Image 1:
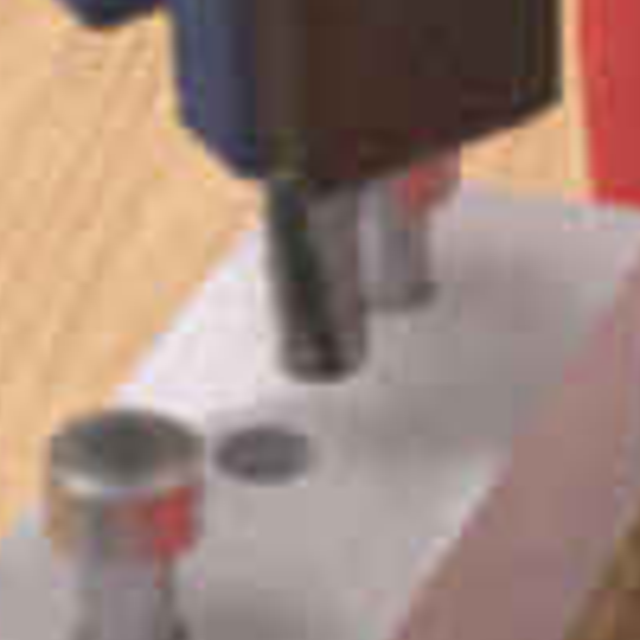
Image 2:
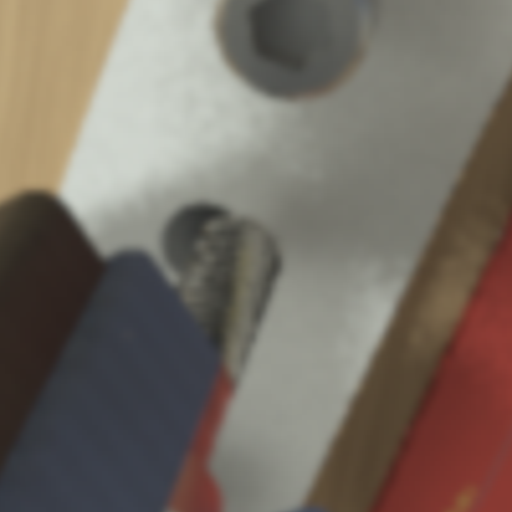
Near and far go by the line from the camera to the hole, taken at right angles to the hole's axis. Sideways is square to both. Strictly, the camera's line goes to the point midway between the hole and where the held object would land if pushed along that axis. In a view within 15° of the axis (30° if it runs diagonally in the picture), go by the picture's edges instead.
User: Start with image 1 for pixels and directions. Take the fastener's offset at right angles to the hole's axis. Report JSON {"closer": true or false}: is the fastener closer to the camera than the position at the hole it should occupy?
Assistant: {"closer": false}
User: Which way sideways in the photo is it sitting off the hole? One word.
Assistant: right
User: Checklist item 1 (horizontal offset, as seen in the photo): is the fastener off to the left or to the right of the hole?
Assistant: Right
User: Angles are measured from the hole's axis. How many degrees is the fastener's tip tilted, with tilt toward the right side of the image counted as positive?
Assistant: 3°
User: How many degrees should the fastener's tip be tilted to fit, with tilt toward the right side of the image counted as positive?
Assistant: -3°
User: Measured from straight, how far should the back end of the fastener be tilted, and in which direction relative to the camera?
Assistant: 7°, away from the camera
